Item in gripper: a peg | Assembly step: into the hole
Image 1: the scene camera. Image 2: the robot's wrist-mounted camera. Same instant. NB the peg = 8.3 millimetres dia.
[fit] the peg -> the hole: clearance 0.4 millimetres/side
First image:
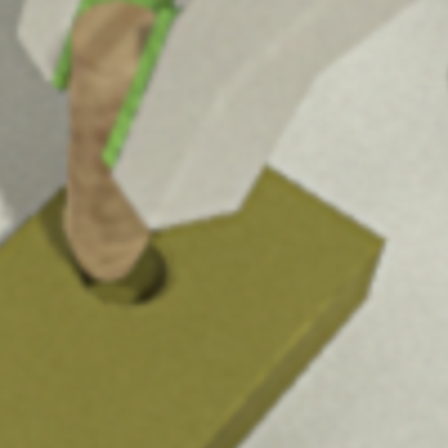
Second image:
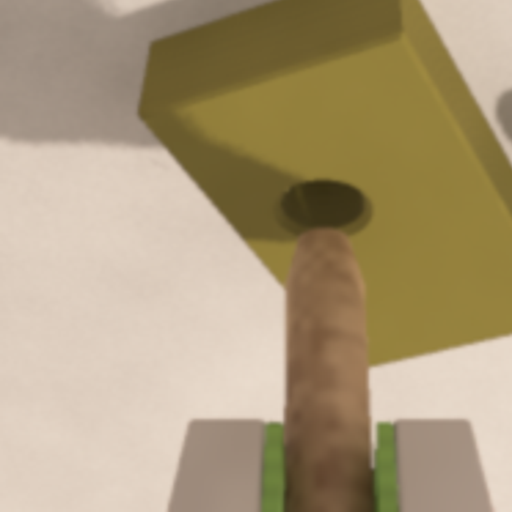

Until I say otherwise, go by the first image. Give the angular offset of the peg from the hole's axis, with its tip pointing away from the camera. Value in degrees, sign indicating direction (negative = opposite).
5
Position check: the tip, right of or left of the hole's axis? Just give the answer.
Left
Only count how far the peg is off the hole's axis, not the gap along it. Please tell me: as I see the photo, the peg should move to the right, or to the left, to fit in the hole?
To the right
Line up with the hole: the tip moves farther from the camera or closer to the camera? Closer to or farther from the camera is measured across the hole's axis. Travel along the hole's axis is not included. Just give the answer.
Farther
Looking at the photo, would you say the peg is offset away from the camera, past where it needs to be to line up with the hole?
No
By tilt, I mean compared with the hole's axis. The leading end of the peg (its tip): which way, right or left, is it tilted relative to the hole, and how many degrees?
Right, 4°
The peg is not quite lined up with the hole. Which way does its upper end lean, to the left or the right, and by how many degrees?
To the left, 4°
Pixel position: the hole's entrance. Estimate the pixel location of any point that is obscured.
(123, 262)
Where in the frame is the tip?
(106, 255)
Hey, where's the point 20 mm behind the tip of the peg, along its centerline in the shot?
(113, 131)
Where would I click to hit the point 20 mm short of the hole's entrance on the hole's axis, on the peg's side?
(149, 129)
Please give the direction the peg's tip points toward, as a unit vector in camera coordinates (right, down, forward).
[0.03, 0.71, 0.71]
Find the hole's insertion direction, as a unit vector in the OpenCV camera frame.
[-0.06, 0.75, 0.66]
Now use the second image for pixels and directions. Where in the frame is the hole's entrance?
(323, 210)
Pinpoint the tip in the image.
(323, 241)
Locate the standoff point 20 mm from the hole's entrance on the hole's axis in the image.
(322, 393)
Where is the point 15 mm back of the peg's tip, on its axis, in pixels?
(326, 384)
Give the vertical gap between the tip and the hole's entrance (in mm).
2.2
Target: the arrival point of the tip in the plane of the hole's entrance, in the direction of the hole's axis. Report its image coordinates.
(323, 223)
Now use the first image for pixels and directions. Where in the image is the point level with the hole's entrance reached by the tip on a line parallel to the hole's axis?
(103, 269)
